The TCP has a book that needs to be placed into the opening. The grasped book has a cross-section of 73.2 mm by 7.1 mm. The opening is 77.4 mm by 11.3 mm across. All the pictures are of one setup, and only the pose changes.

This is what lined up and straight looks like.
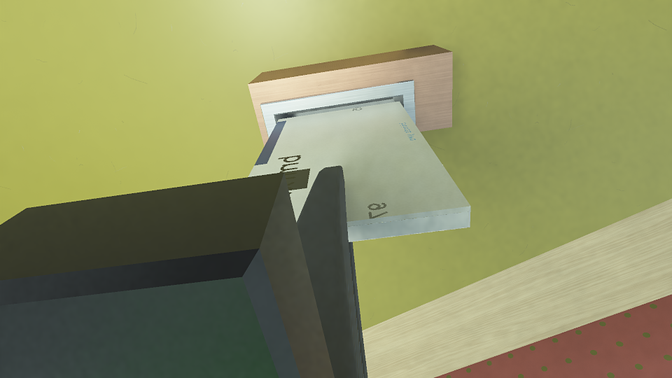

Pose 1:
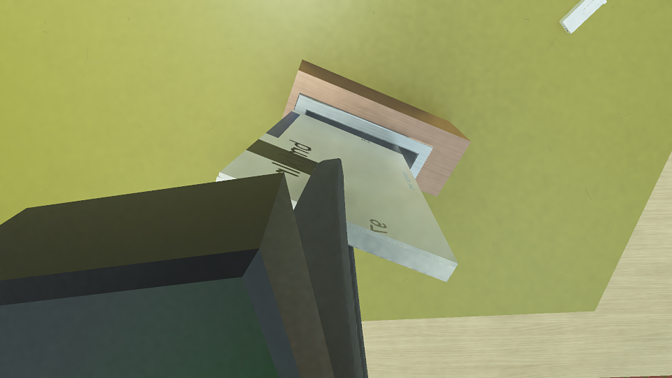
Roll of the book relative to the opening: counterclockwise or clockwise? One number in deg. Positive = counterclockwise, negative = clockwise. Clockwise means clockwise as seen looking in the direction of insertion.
0
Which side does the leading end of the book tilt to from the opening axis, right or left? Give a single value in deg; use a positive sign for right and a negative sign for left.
3
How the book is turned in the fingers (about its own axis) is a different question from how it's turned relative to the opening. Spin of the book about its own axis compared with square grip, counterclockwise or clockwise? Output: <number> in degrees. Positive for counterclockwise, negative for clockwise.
-30
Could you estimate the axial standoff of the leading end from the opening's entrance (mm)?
4.8 mm

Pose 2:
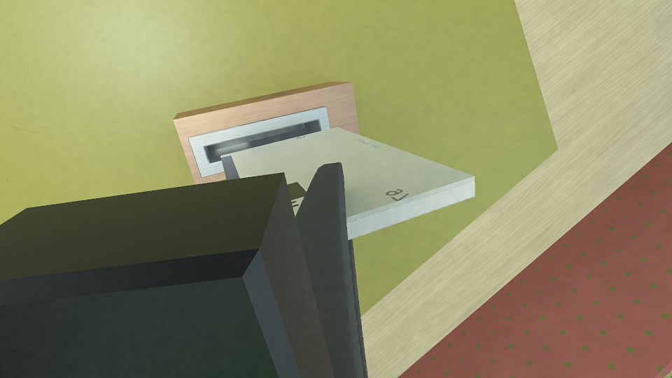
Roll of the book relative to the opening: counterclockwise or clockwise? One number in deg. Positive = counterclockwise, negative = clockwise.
0
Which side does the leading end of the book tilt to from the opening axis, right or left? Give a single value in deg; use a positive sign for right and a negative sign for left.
0
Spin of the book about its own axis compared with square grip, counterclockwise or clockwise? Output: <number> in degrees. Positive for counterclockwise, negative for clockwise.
-1
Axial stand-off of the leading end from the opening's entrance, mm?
Unclear from nearly end-on: about 19 to 44 mm. A side view would settle it.

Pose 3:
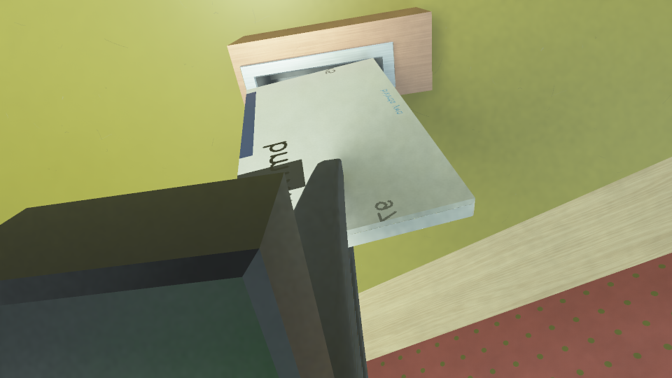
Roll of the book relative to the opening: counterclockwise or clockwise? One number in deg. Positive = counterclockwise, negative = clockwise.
3
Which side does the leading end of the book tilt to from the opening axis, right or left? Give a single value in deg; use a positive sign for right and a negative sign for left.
-9
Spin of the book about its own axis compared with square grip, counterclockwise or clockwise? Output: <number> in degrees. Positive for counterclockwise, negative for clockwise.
4
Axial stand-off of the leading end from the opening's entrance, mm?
Unclear from nearly end-on: about 10 to 34 mm. A side view would settle it.

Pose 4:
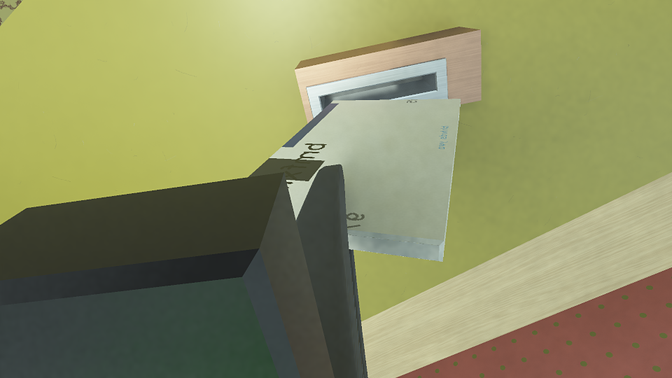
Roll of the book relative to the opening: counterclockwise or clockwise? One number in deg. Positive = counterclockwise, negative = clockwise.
-6
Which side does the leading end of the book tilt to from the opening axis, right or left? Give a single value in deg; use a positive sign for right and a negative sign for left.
19
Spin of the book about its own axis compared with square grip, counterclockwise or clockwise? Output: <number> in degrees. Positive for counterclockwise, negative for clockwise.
-3
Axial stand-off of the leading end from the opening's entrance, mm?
Unclear from nearly end-on: about 29 to 54 mm. A side view would settle it.

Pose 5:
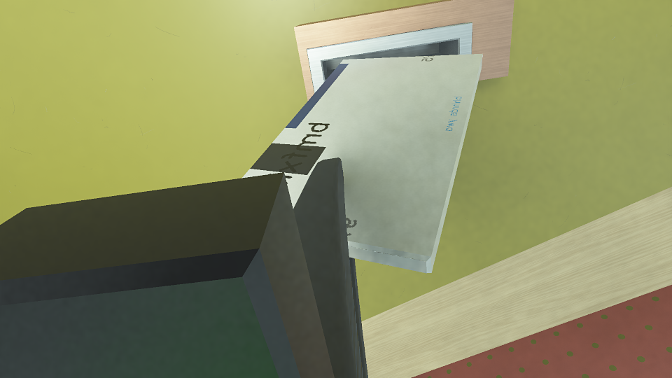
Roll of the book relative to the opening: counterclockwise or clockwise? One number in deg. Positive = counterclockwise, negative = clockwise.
0
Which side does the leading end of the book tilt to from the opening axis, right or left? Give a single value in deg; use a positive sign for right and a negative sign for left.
22
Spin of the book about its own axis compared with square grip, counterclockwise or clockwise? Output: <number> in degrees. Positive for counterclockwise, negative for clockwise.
-3
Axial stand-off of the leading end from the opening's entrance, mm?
Unclear from nearly end-on: about 11 to 33 mm. A side view would settle it.

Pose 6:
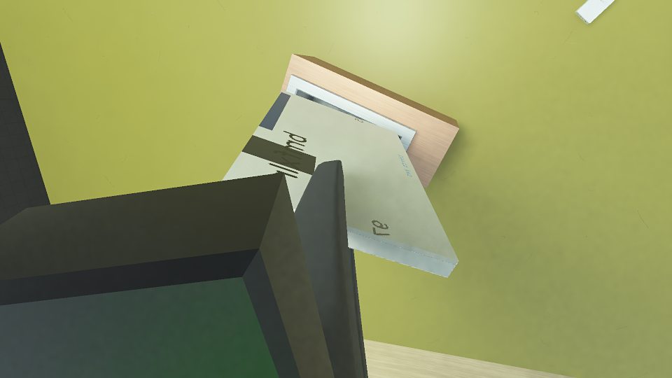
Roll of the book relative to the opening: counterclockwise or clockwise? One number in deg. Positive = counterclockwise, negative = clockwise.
0
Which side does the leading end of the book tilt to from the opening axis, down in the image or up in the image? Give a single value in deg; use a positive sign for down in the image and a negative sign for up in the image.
-15
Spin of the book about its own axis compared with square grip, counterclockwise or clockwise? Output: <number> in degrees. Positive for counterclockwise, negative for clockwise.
-29
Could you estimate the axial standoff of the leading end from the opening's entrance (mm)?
23.2 mm

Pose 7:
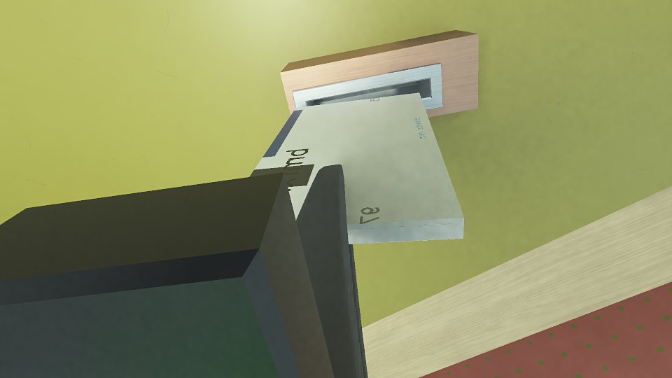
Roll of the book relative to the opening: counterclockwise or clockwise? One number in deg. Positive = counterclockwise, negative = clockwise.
-2
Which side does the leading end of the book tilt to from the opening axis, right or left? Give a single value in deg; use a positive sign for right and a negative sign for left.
6
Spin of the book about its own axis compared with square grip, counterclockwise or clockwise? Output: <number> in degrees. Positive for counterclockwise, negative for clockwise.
0
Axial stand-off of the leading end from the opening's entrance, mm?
Unclear from nearly end-on: about 8 to 32 mm. A side view would settle it.
